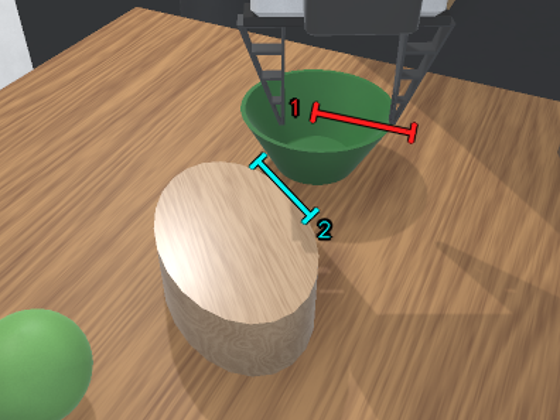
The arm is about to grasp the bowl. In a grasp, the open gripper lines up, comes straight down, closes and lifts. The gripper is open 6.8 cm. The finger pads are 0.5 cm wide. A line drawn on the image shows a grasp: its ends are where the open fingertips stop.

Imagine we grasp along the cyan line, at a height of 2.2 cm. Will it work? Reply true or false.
false
